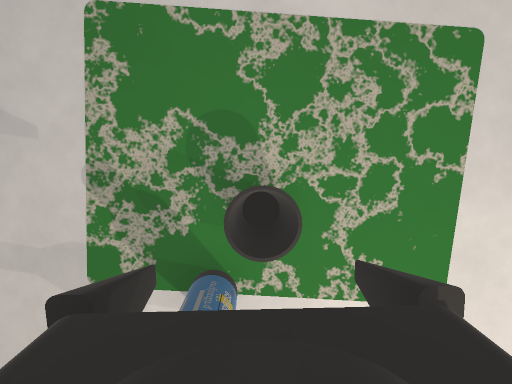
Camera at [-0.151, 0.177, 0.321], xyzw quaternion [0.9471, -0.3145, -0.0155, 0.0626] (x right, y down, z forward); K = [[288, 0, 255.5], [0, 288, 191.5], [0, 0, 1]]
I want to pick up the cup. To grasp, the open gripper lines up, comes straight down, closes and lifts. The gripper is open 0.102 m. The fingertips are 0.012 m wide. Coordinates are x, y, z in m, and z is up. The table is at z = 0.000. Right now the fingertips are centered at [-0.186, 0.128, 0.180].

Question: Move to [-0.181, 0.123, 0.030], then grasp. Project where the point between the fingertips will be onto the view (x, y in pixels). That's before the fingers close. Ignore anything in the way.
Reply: [261, 214]

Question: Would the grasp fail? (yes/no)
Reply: no

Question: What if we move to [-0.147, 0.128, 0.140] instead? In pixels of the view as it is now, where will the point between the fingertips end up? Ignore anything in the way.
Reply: [303, 212]

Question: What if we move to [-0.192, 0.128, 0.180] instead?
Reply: [246, 279]

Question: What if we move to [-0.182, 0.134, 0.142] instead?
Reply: [254, 238]

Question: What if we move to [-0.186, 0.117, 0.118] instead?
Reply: [264, 250]
